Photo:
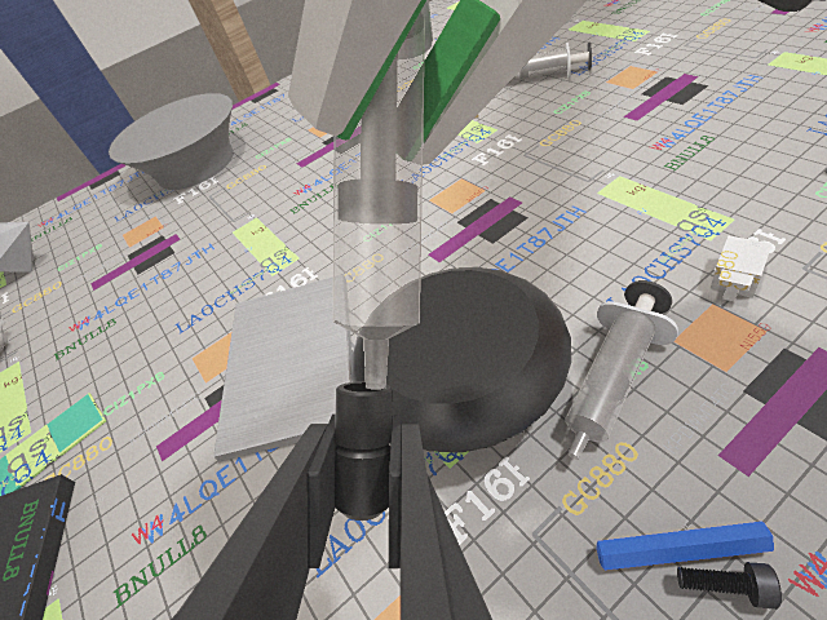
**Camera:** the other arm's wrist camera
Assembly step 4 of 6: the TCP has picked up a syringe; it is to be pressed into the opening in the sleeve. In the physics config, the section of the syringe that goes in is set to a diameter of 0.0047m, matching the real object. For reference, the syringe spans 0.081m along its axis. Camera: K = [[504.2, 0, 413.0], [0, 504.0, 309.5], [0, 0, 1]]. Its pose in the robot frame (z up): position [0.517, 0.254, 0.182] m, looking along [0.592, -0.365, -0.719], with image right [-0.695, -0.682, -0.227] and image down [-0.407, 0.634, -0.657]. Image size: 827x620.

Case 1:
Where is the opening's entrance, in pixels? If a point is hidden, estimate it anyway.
(364, 387)

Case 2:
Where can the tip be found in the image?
(375, 387)

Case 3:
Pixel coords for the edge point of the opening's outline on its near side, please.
(364, 392)

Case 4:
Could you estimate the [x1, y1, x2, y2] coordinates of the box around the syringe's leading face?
[365, 384, 385, 389]

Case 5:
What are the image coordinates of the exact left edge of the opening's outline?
(343, 387)

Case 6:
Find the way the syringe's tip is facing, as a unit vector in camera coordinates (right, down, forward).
[-0.02, 1.00, 0.07]

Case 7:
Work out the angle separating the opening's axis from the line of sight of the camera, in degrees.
77

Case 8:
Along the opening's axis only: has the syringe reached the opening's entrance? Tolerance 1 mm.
yes

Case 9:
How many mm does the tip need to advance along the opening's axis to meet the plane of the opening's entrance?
0.4 mm

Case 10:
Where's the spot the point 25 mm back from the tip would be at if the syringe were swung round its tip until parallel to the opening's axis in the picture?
(378, 250)

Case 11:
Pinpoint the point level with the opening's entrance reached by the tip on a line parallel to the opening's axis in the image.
(375, 389)

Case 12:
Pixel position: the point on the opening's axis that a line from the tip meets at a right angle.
(364, 385)

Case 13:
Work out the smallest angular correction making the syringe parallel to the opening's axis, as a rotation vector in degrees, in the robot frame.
[0, 0, 0]

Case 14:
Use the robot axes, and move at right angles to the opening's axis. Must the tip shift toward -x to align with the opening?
no

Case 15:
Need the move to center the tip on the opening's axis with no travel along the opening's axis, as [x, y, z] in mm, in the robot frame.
[2.5, 0.9, -0.4]

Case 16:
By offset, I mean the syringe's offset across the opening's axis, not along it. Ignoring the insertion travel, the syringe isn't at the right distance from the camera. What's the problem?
It's too close to the camera.

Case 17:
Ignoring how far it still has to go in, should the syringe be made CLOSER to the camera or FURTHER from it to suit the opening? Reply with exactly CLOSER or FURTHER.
FURTHER
